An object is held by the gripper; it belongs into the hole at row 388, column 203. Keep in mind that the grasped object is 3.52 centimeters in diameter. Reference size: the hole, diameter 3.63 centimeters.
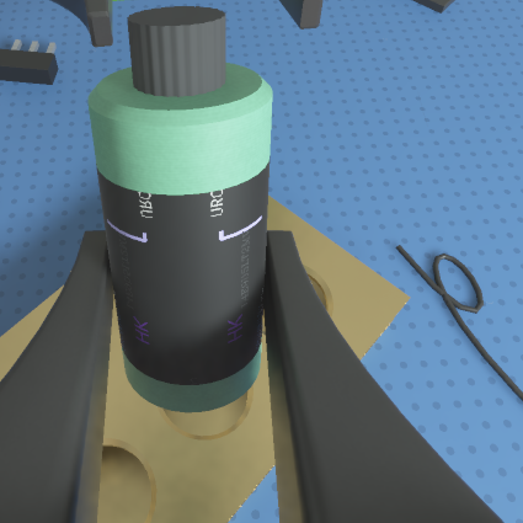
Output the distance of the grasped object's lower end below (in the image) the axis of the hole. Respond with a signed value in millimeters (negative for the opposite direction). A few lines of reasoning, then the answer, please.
Lower end at (192, 363), hole at (203, 388)
Gap along the axis ≈ 82.8 mm
Pushed straight in, it lands at (190, 435)
Its miss has a component of 47.7 px down in the image
Scale that way ≈ 2.57 px/mm
Offset = 47.7 / 2.57 = 18.6 mm
=> +18.6
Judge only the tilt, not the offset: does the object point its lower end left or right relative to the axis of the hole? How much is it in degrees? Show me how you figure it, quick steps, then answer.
Lower end at (192, 363)
50 mm back along its center line: (184, 194)
If it were straight, that would be at (194, 270)
The difference has a component of 9.9 px left
At about 5.02 px/mm, that's 9.9 / 5.02 = 2.0 mm
Its tail end leans asin(2.0 / 50) = 2° that way, so its lower end points right
=> 2 degrees right
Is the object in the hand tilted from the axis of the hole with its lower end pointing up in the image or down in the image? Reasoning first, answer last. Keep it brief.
Lower end at (192, 363)
50 mm back along its center line: (184, 194)
If it were straight, that would be at (194, 270)
The difference has a component of 88.8 px up in the image
At about 4.21 px/mm, that's 88.8 / 4.21 = 21.1 mm
Its tail end leans asin(21.1 / 50) = 25° that way, so its lower end points down in the image
=> down
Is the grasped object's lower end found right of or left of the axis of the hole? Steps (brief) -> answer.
Lower end at (192, 363), hole at (203, 388)
Gap along the axis ≈ 82.8 mm
Pushed straight in, it lands at (190, 435)
Its miss has a component of 13.4 px left
Scale that way ≈ 2.52 px/mm
Offset = 13.4 / 2.52 = 5.3 mm
=> left
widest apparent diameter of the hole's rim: 90 px
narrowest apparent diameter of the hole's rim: 88 px
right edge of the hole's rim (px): (248, 388)
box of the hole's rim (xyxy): [159, 345, 248, 434]
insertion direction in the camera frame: [0.00, 0.55, 0.84]
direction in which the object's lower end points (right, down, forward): [0.04, 0.85, 0.53]
